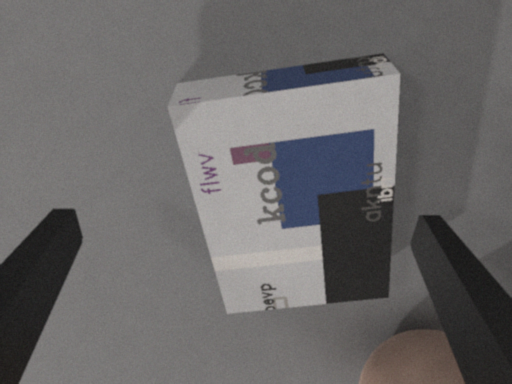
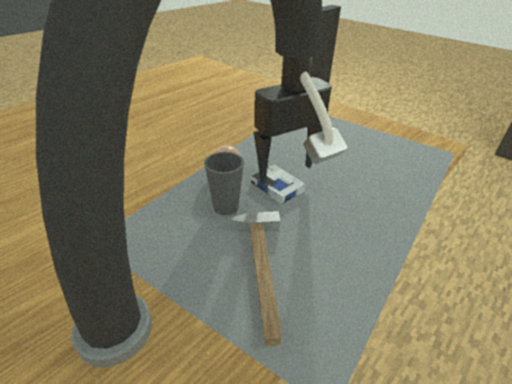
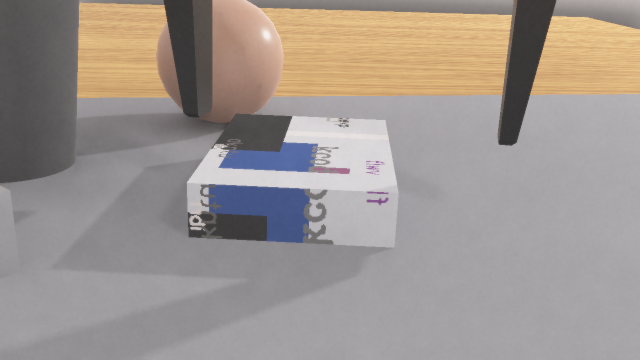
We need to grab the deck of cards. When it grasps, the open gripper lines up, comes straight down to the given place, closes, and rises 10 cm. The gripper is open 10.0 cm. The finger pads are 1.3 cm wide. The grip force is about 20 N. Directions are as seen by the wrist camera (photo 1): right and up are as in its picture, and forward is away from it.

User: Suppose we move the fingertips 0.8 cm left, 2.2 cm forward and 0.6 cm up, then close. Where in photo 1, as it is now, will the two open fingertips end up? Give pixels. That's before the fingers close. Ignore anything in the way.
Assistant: (82, 202) and (368, 207)

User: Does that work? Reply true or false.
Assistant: false
